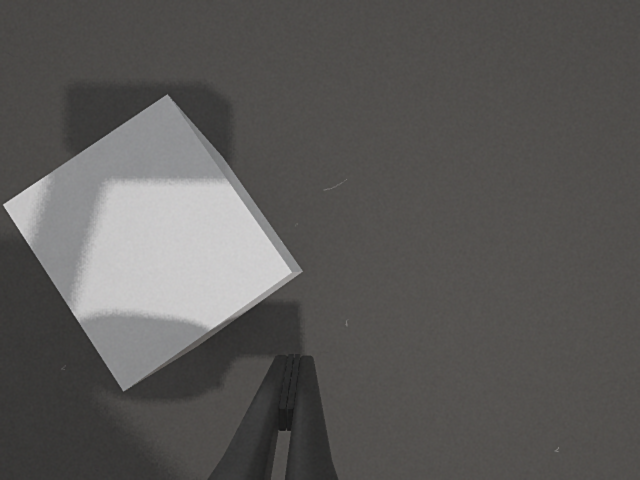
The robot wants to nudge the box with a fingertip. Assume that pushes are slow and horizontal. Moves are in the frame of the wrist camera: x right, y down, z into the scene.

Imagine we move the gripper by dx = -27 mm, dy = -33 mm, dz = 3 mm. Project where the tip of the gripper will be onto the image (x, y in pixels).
[224, 277]

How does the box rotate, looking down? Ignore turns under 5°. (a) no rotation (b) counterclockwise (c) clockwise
a

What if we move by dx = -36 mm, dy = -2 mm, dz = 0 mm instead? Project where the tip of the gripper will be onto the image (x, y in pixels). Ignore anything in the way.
[201, 357]

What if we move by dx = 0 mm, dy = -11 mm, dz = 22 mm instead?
[297, 322]
